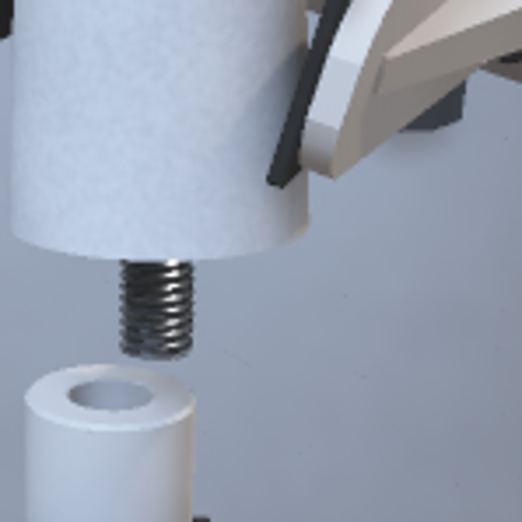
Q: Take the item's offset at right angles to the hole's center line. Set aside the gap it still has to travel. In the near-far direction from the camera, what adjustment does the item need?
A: Move it farther from the camera.
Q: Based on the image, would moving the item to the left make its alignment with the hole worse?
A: No
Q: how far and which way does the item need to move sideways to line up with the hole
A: 4 mm left
